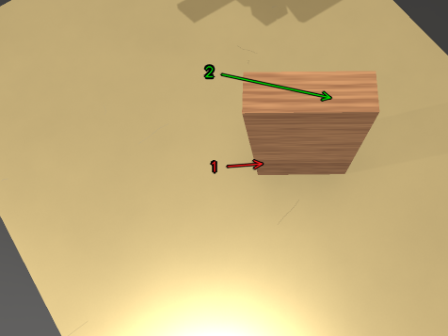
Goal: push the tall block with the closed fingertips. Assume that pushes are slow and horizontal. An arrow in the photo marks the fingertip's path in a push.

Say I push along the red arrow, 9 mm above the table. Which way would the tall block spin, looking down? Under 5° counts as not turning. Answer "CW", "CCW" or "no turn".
no turn
